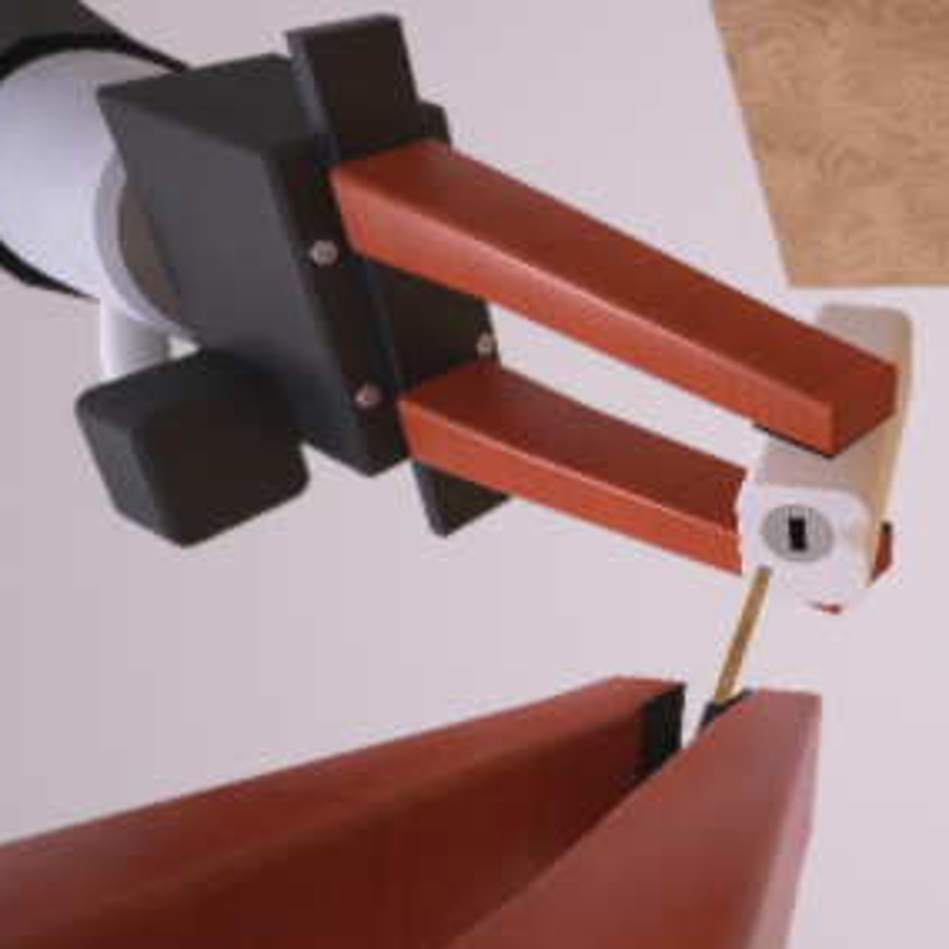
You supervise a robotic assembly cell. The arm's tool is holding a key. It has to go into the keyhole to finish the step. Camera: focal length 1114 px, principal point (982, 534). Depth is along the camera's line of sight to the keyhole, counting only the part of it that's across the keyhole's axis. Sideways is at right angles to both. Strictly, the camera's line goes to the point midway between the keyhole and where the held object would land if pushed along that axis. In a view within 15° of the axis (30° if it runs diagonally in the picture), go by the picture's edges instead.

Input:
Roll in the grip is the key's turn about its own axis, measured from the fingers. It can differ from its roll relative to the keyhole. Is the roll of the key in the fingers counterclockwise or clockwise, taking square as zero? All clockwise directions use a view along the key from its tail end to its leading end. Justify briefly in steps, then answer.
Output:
Across its leading end, its midline runs from (757, 568) to (771, 573)
Square in the fingers, that would run from (757, 570) to (771, 571)
So it's rolled about 18° clockwise
Answer: Clockwise
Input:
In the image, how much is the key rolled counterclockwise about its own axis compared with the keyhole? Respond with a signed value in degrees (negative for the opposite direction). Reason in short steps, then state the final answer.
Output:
Across its leading end, its midline runs from (757, 568) to (771, 573)
Matched to the keyhole, that would run from (757, 570) to (771, 571)
So it's rolled about 18° clockwise
Answer: -18
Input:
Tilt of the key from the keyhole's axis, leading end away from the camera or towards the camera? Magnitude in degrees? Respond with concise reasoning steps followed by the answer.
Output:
Leading end at (764, 570)
20 mm back along its center line: (734, 657)
If it were straight, that would be at (734, 657)
The difference has a component of 0.0 px away from the camera
At about 4.86 px/mm, that's 0.0 / 4.86 = 0.0 mm
Its tail end leans asin(0.0 / 20) = 0° that way
Answer: 0 degrees
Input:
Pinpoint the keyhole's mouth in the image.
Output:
(797, 534)
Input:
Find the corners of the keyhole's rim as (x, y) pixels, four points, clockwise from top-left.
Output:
(788, 516), (805, 518), (806, 551), (790, 550)
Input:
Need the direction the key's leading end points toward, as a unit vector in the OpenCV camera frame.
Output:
[0.06, -0.60, 0.79]
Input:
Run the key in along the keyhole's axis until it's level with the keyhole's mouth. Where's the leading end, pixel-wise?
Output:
(778, 528)
